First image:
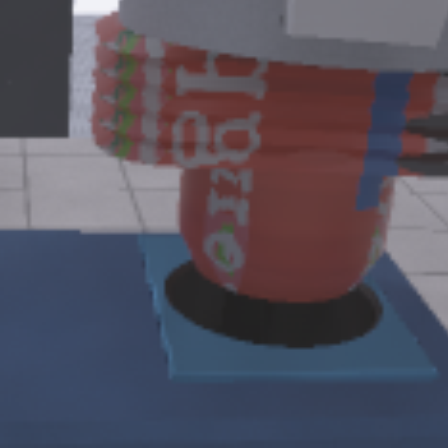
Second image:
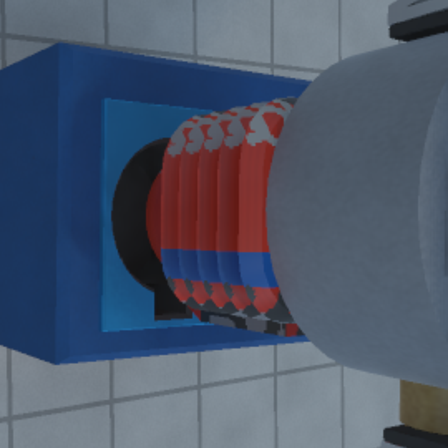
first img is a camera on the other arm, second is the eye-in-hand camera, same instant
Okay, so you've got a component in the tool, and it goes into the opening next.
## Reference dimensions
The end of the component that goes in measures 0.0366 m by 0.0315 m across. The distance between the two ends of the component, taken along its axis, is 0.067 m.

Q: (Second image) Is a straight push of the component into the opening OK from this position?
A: Yes. It's lined up and straight, so slide it straight in.
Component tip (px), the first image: (277, 264)
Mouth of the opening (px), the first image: (273, 294)
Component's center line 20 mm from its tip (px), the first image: (292, 139)
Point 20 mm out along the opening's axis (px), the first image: (288, 172)
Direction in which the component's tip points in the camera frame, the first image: [-0.06, 0.88, 0.47]
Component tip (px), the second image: (193, 216)
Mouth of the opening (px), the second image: (174, 216)
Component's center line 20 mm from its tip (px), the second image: (284, 214)
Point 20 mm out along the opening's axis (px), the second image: (259, 215)
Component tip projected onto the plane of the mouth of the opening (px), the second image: (174, 216)
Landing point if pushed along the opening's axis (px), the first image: (273, 294)
